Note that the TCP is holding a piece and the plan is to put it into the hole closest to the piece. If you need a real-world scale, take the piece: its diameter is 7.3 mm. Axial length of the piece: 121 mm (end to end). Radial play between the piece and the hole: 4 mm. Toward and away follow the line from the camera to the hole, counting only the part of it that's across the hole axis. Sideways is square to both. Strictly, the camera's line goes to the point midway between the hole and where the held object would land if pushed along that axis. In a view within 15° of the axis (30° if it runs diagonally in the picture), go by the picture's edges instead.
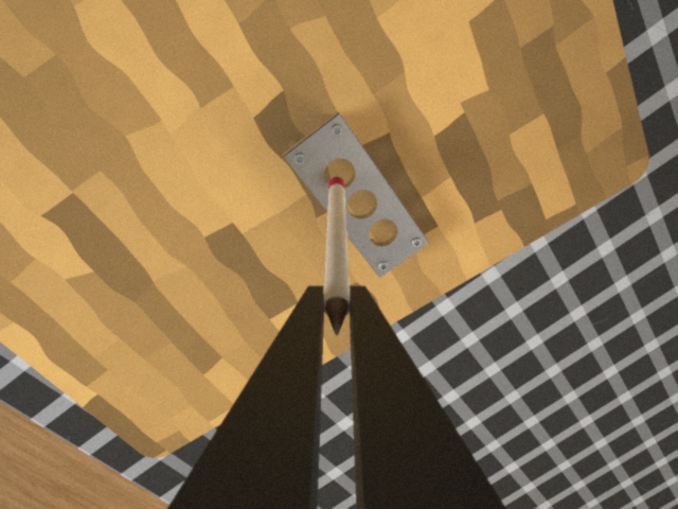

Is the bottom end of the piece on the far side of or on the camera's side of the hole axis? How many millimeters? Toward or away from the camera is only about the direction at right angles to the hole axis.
3 mm to the far side
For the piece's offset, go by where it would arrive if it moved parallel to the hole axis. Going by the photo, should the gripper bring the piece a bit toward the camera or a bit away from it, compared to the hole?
A bit toward the camera, 3 mm.
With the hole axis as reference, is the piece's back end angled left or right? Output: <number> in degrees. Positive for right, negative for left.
-9
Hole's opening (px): (339, 174)
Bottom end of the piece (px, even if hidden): (336, 183)
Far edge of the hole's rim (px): (347, 187)
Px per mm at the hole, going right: 2.1
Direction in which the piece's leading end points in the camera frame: [0.00, -0.44, 0.90]
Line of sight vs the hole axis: 19 degrees
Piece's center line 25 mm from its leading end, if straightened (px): (346, 200)
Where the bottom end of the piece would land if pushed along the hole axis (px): (336, 183)
